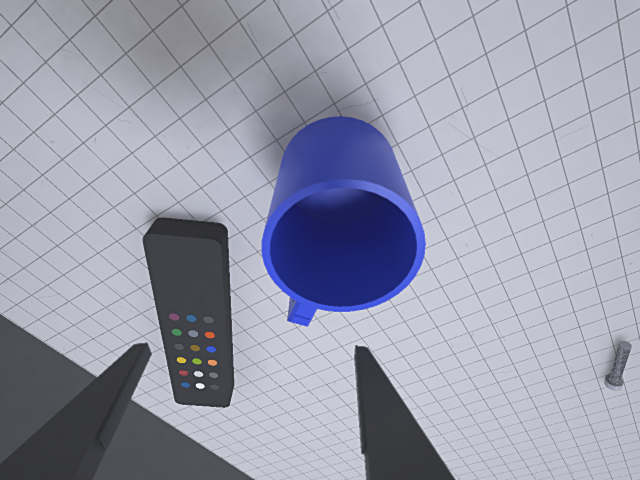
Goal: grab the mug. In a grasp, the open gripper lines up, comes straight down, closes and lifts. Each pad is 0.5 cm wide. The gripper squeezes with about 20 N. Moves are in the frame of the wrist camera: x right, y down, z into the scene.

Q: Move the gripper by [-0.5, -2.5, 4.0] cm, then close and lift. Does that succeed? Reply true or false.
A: false

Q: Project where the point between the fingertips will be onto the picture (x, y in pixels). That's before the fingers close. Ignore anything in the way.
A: [257, 258]

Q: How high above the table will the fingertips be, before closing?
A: 8.5 cm

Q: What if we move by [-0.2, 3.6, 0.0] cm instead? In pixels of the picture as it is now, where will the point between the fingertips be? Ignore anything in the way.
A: [244, 468]
